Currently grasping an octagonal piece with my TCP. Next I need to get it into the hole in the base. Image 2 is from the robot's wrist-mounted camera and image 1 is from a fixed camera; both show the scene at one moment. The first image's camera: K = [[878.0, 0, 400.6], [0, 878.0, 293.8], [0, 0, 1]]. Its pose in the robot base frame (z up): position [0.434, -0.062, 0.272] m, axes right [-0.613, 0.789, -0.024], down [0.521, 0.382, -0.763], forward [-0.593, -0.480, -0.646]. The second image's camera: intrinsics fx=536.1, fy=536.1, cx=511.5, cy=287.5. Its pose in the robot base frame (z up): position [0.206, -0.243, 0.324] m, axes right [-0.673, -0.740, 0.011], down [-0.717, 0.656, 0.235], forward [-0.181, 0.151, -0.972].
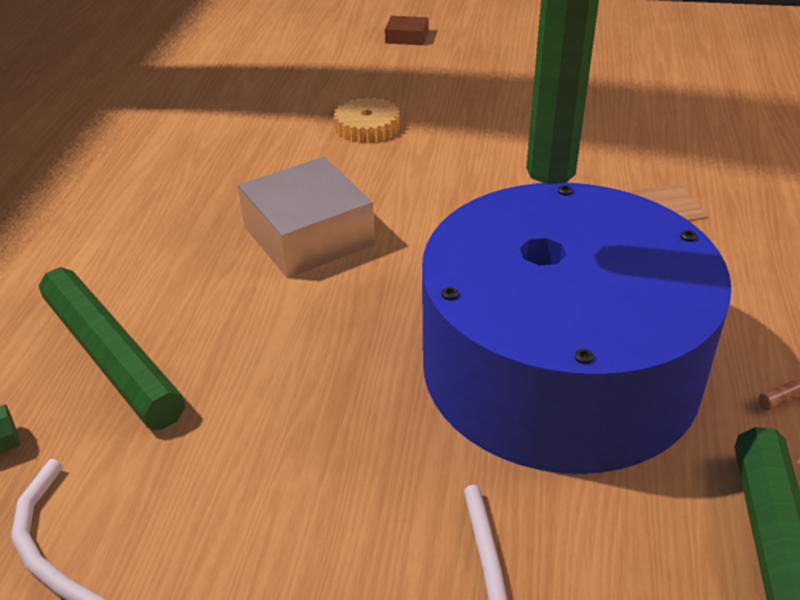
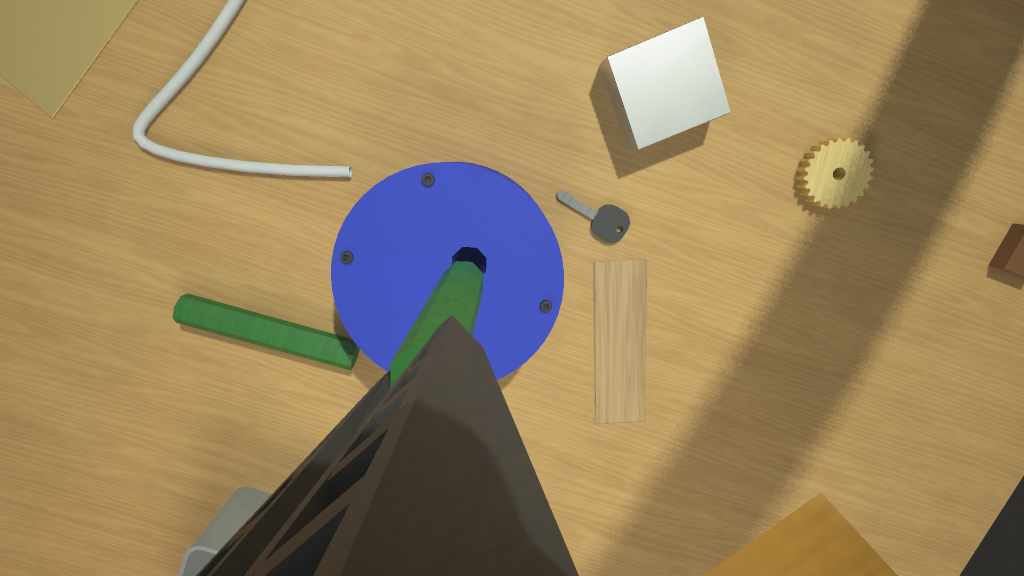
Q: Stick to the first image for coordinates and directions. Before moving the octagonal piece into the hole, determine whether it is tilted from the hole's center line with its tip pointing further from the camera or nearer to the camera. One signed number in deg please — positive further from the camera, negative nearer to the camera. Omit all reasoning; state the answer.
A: 0
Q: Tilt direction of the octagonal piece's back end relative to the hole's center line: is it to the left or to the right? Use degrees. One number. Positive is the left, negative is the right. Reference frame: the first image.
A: 0
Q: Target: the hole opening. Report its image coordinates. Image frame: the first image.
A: [542, 251]
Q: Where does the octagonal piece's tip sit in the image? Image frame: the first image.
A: [550, 171]
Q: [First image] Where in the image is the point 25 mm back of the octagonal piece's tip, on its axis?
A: [557, 111]
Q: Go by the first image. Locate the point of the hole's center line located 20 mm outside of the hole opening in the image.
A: [547, 210]
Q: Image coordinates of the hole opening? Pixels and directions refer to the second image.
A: [469, 264]
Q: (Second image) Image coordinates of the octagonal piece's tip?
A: [463, 280]
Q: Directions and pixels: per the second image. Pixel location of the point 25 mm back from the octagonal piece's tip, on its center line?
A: [458, 295]
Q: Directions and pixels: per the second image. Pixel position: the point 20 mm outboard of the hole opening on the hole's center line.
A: [466, 272]
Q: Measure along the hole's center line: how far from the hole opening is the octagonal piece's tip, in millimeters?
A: 38 mm
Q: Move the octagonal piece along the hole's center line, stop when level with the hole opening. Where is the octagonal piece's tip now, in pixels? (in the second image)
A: [469, 264]
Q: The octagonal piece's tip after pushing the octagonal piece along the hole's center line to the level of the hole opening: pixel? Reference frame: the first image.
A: [542, 251]
